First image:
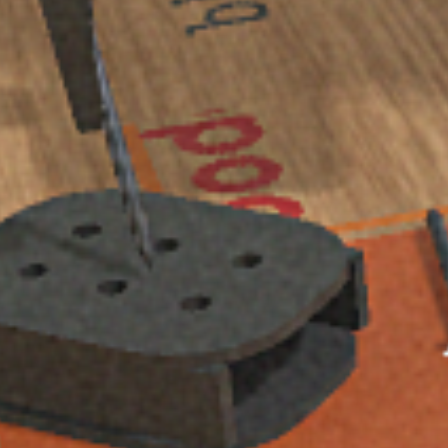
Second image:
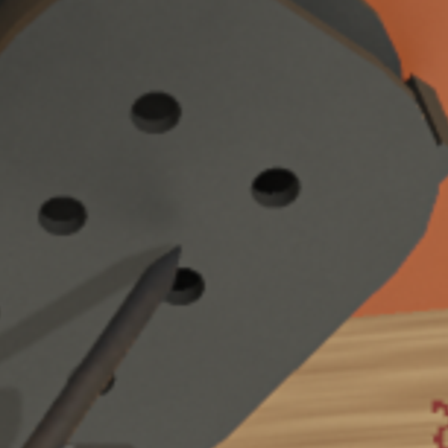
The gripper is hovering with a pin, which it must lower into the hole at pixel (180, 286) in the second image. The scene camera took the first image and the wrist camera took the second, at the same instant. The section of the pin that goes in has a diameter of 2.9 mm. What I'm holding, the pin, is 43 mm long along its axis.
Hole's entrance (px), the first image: (112, 287)
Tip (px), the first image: (152, 270)
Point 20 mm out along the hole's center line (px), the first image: (96, 164)
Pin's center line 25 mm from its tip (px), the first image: (106, 109)
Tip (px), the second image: (180, 246)
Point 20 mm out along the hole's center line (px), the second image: (205, 436)
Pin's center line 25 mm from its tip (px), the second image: (49, 438)
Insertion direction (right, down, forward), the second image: [0.01, -0.41, 0.91]
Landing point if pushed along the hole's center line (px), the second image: (178, 236)
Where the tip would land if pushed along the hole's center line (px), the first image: (153, 280)
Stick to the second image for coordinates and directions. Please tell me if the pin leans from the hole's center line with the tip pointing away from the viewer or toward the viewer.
Toward
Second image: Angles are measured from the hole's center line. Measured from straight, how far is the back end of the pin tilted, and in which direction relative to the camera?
3.8°, away from the camera
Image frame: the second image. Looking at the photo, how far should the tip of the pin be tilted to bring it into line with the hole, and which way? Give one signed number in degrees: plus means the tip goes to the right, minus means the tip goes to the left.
-32.5°
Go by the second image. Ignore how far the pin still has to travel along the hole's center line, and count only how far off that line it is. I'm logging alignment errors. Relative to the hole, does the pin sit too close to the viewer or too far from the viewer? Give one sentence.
It sits too close to the viewer.
